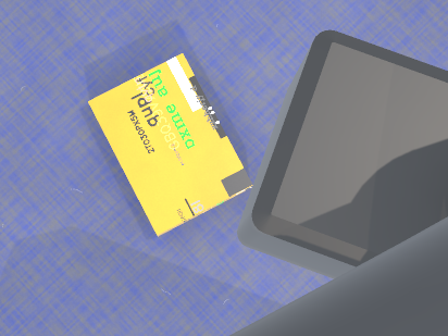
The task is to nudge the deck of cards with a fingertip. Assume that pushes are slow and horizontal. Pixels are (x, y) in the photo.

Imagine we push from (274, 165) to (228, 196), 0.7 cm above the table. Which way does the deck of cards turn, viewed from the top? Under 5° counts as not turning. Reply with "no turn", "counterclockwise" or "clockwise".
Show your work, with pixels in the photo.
In the photo, it goes mostly left.
The center of mass is at (170, 145).
The push's line passes below the center of mass.
Pushing left, below the center of mass, turns it clockwise.
Answer: clockwise
